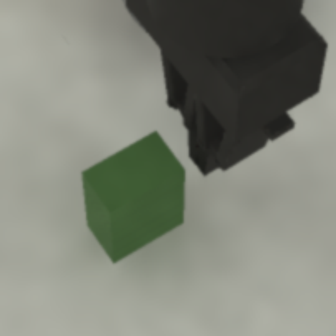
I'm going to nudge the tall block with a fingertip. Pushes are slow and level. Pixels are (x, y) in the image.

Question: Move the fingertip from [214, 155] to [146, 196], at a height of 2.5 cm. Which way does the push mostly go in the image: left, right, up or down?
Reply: left

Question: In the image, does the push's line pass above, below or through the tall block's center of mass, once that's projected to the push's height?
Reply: Through it

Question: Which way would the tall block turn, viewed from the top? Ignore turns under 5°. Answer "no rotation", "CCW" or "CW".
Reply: no rotation
